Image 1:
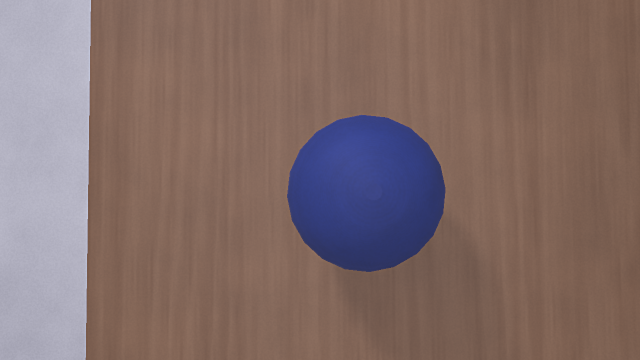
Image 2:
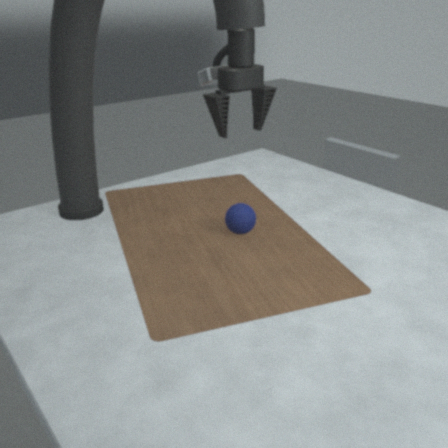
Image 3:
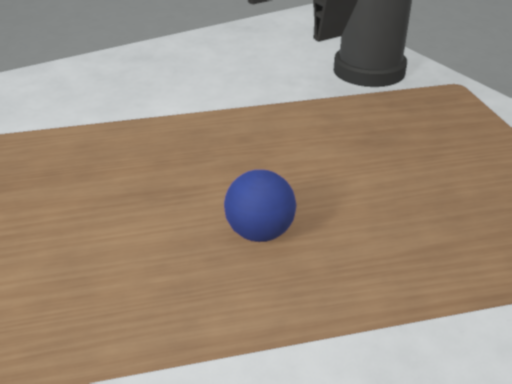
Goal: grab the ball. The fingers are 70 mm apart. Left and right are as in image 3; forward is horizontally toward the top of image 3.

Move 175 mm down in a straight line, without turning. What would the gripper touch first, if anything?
The ball
